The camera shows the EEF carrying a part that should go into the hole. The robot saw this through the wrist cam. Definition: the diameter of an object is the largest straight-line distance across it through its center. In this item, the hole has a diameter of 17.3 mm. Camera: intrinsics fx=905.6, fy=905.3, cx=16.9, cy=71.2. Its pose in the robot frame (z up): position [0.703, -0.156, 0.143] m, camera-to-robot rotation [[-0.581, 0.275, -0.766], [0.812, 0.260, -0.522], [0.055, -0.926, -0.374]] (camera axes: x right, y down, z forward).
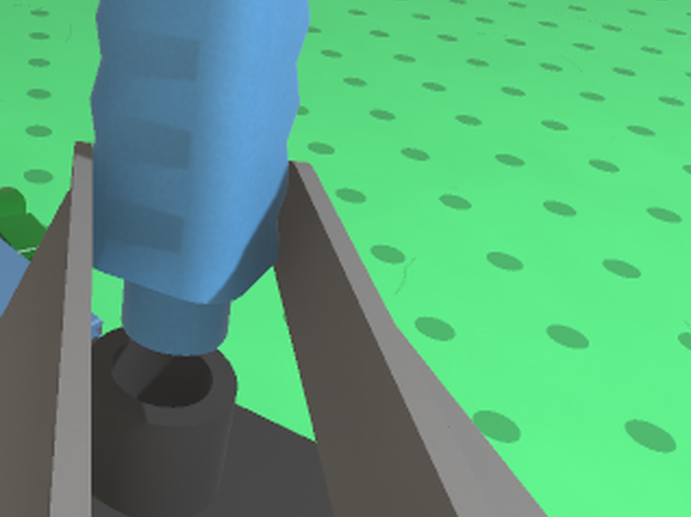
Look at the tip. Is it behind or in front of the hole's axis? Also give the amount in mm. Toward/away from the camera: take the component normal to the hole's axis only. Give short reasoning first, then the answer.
Tip at [173, 328], hole at [161, 371]
Gap along the axis ≈ 14.6 mm
Pushed straight in, it lands at [162, 402]
Its miss has a component of 30.0 px toward the viewer
Scale that way ≈ 4.06 px/mm
Offset = 30.0 / 4.06 = 7.4 mm
So: 7.4 mm in front

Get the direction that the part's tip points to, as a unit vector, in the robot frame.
[0.11, 0.09, -0.99]

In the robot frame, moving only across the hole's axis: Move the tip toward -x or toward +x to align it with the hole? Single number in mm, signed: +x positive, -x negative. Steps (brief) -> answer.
Move to the right ≈ -0.9 mm, along [-0.37, 0.93, 0.00]
Move away from the viewer ≈ 7.4 mm, along [-0.93, -0.37, 0.00]
x: -0.9 × -0.37 + 7.4 × -0.93 = -6.5 mm
So: -6.5

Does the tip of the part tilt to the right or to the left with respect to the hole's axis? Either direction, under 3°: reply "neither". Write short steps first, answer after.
Tip at [173, 328]
50 mm back along its center line: [204, 12]
If it were straight, that would be at [217, 25]
The difference has a component of 15.4 px to the left
At about 7.36 px/mm, that's 15.4 / 7.36 = 2.1 mm
Its upper end leans asin(2.1 / 50) = 2° that way, so its tip points to the right
So: neither

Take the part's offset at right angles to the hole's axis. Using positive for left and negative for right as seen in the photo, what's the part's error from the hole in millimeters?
-0.9 mm

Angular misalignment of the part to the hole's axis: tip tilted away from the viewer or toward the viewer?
toward

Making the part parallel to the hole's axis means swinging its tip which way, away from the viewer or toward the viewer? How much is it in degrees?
8° away

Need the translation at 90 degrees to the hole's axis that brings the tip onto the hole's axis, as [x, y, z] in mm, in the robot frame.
[-6.5, -3.6, 0.0]

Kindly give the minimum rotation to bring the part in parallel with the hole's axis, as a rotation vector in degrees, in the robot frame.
[-5, 6, 0]

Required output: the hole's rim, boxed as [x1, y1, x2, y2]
[110, 338, 212, 407]

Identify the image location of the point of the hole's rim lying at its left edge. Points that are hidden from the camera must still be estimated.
[111, 360]

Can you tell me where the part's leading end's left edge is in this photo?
[123, 320]

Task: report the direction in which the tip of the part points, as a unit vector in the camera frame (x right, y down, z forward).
[-0.05, 0.97, 0.24]

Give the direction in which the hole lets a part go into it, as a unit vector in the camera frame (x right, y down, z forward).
[-0.06, 0.93, 0.37]

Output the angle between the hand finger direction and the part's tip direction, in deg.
101
